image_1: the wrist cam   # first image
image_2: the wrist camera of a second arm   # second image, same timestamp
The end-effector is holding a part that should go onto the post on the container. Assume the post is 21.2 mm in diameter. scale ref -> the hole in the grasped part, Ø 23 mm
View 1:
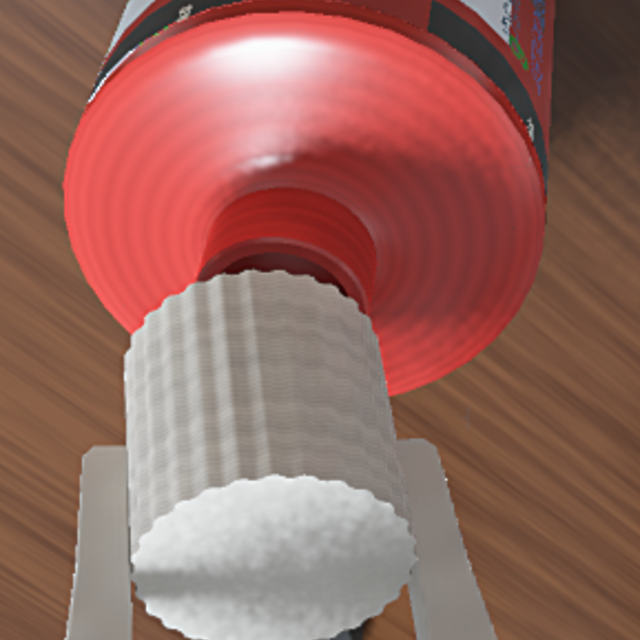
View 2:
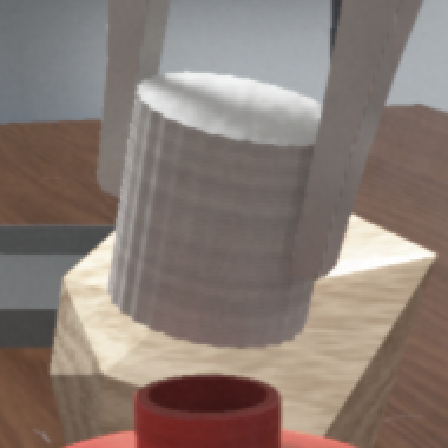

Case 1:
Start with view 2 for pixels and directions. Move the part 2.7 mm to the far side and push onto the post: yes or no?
No. That move goes the wrong way. Tilt the part's tail end 10 deg left and 9 deg to the far side, pivoting on its leading end. Move the part 2.7 mm to the near side. Then slide it straight on.
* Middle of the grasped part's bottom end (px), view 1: [251, 366]
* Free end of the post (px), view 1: [279, 310]
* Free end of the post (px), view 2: [207, 394]
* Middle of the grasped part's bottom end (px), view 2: [207, 304]
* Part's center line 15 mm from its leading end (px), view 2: [225, 203]
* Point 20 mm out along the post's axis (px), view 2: [206, 255]
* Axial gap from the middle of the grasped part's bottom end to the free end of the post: 12.5 mm
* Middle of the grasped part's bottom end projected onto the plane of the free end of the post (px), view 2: [207, 388]
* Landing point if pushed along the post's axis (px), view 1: [267, 294]
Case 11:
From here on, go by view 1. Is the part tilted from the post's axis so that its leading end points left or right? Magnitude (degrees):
13 deg left
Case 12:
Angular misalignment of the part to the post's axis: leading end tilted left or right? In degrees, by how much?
13 deg left
